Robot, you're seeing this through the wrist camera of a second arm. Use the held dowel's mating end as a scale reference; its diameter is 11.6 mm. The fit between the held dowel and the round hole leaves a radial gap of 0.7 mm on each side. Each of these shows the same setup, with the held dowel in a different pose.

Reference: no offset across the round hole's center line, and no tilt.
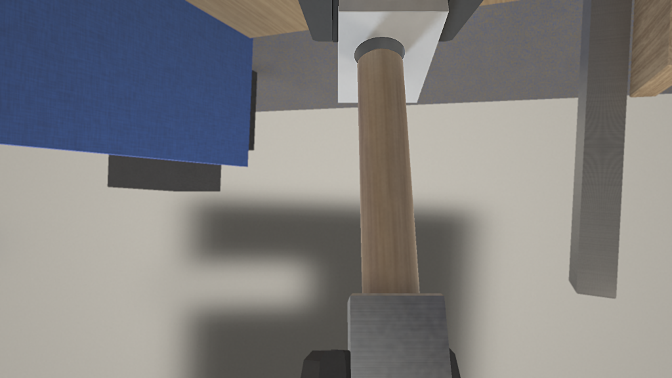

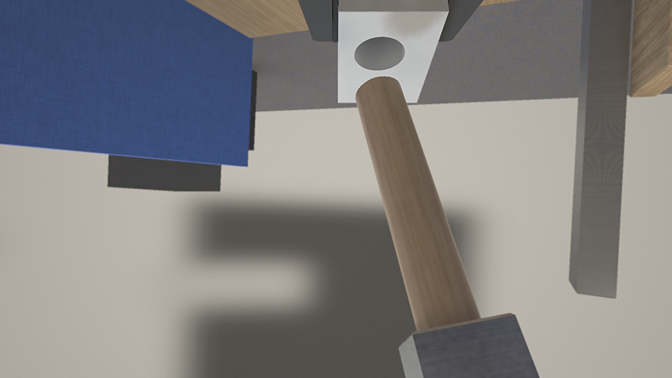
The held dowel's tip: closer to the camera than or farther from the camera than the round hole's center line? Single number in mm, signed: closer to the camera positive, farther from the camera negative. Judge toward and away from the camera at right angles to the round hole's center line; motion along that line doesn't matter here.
-1
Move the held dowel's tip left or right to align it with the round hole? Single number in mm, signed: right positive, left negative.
+1
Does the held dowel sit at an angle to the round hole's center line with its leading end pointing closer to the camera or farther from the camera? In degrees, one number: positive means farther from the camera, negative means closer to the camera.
+7
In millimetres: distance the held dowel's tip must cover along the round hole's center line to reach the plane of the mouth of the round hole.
9 mm

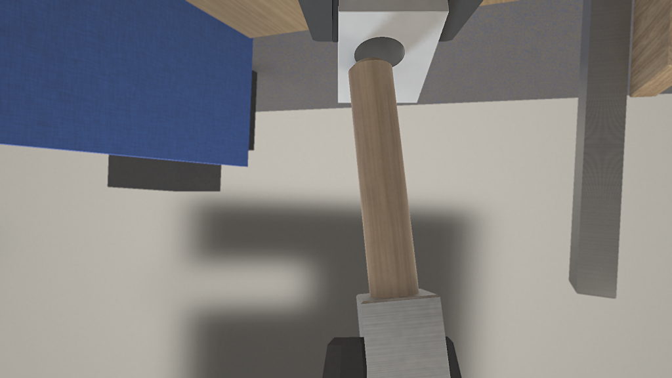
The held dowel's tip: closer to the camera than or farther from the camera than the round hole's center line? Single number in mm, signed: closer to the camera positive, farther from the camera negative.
-3
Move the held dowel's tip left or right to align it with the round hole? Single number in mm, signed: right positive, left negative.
+3
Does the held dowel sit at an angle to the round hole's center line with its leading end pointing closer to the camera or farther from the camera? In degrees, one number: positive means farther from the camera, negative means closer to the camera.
-11
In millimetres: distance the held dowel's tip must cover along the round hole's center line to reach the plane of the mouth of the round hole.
1 mm

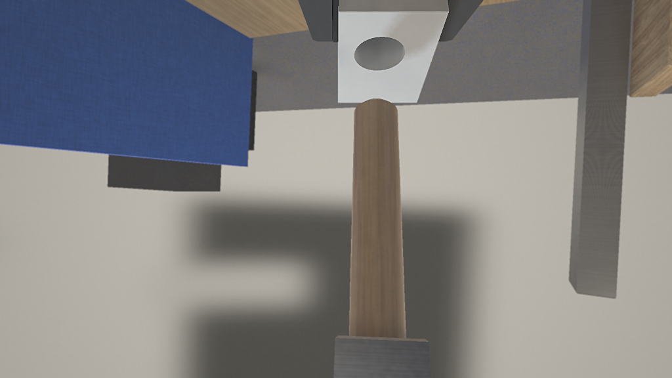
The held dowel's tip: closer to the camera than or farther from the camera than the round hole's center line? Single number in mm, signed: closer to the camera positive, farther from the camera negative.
-9
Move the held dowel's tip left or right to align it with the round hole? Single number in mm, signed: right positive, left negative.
+2
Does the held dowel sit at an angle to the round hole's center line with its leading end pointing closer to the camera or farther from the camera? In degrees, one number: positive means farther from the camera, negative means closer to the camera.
+6
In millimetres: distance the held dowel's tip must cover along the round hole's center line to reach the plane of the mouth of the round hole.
10 mm

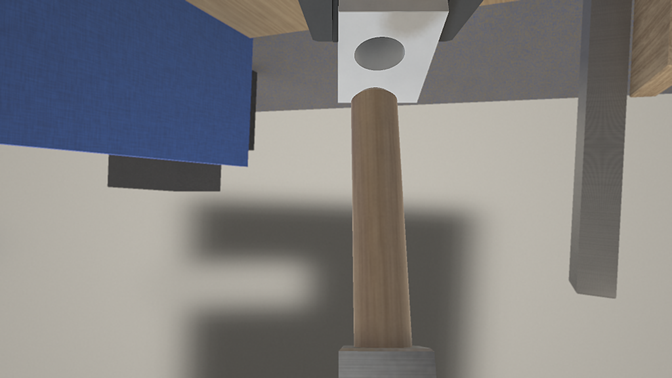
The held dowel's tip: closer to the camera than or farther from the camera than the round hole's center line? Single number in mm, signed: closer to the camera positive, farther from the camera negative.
-2
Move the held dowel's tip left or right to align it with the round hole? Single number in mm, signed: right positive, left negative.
+2
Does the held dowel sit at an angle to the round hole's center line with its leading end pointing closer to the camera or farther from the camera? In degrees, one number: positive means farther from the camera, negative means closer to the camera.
0
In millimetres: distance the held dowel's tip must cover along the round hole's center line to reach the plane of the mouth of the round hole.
11 mm

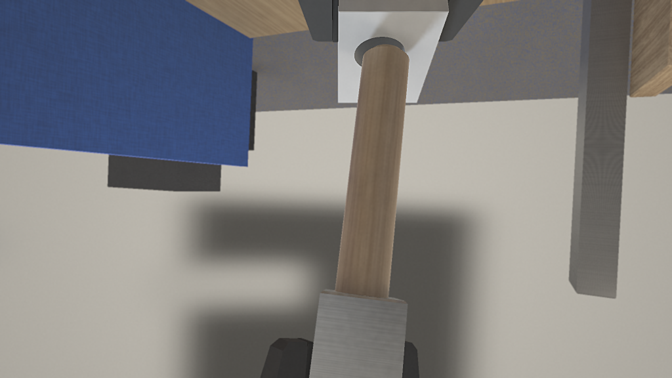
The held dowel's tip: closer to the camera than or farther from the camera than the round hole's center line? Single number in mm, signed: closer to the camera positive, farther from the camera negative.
+2
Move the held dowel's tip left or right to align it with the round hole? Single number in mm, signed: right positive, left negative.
-2
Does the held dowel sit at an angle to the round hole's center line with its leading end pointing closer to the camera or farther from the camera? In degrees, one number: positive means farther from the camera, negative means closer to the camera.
-6
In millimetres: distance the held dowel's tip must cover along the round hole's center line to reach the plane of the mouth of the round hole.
1 mm
